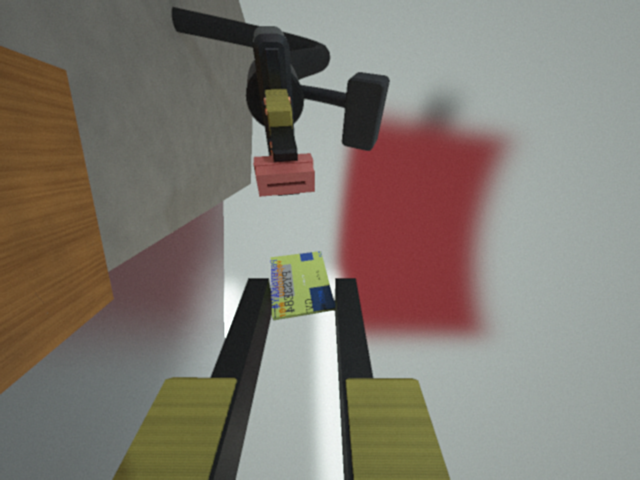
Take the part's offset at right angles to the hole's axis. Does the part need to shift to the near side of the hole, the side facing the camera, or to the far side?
near

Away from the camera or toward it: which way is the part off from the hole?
away

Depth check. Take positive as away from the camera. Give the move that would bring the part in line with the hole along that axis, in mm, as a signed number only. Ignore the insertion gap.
-8.9
